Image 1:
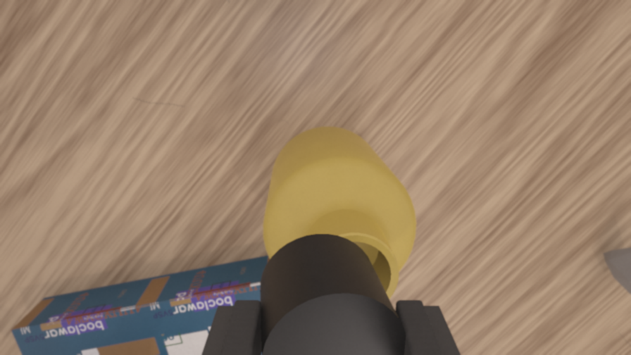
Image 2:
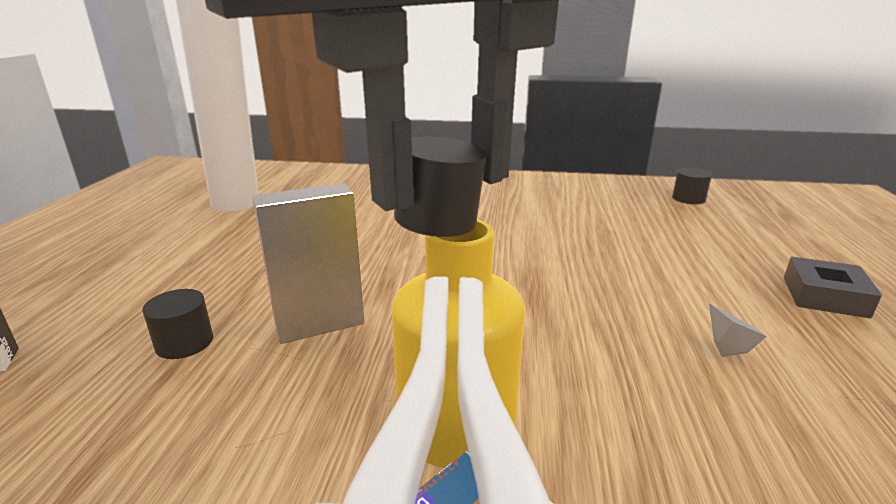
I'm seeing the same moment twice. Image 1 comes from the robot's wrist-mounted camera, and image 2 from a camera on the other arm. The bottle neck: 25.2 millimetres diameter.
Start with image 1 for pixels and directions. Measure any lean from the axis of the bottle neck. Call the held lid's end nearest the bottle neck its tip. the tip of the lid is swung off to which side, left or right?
left
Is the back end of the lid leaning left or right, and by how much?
Right, 4.2°
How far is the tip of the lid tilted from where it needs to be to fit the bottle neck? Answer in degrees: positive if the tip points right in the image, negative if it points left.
-4.2°
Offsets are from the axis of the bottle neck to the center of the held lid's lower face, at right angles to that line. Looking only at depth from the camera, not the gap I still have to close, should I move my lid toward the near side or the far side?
Toward the far side.
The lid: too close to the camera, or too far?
Too close
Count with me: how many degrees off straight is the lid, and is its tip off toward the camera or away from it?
4.4 degrees, toward the camera.
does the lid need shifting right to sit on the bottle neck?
yes
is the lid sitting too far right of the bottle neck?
no
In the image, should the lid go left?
No
